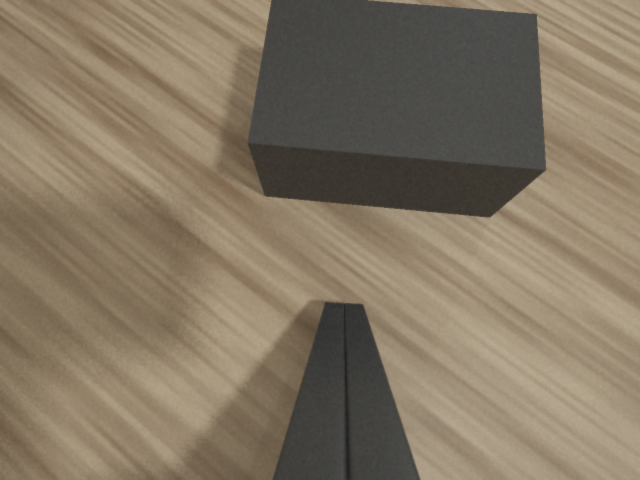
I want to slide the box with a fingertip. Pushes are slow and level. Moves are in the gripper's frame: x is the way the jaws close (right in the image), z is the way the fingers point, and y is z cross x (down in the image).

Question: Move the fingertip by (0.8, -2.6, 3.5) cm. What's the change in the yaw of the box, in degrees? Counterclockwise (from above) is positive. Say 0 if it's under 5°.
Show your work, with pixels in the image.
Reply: The push goes from (342, 313) to (373, 168).
In the image, it goes mostly up.
The center of mass is at (389, 113). Projected to the push's height, it's at (383, 134).
The push's line passes through the center of mass.
Pushing up, through the center of mass, slides it with almost no turn.
Answer: 0
